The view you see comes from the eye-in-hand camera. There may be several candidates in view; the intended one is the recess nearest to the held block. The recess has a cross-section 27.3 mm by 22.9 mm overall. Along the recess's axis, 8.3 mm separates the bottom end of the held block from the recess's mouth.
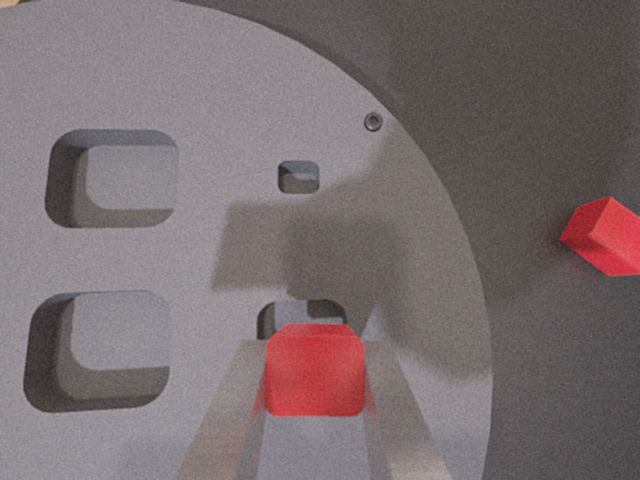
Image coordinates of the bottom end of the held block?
[315, 352]
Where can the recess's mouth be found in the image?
[302, 339]
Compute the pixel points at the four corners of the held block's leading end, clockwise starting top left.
[280, 323], [351, 323], [351, 382], [278, 381]
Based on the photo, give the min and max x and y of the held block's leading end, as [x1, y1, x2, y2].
[278, 323, 351, 382]
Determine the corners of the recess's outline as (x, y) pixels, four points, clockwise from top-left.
[256, 301], [346, 298], [350, 377], [256, 382]
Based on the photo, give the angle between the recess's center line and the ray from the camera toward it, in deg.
7°
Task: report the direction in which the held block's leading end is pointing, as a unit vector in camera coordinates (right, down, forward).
[-0.01, 0.15, 0.99]
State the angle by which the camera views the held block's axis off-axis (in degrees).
10°
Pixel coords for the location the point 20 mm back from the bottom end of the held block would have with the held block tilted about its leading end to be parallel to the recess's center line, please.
[322, 367]
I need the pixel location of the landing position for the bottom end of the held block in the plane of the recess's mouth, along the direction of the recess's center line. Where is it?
[313, 347]
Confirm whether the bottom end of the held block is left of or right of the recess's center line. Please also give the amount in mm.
Right, 3.2 mm
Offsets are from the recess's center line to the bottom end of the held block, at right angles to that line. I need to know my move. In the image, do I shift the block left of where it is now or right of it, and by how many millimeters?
Left of it, 3.2 mm
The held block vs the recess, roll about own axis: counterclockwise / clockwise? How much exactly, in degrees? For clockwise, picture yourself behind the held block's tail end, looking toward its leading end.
Clockwise, 3°
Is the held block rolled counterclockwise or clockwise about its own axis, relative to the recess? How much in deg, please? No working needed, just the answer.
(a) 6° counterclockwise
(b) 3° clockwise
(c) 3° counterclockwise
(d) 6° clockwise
b
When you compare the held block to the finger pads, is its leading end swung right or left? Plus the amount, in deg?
0°
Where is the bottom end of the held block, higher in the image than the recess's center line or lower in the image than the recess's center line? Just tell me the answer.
Lower
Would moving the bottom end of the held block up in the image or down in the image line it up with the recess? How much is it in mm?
Up, 2.5 mm
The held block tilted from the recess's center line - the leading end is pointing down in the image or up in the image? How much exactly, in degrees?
Up, 1°
